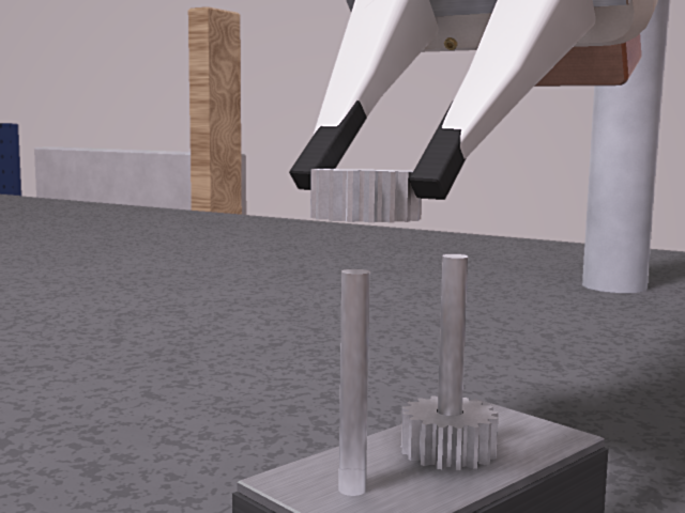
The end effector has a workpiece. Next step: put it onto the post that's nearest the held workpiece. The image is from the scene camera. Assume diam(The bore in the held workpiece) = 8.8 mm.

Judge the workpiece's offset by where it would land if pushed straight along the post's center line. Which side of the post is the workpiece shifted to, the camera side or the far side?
The far side, 4.3 mm.
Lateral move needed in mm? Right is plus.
-2.6 mm
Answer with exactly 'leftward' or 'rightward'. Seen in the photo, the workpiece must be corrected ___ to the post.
leftward
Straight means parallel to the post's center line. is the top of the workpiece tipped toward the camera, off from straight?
no
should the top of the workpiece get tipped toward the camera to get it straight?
yes
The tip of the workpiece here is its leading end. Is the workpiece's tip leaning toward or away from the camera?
It's leaning toward the camera.
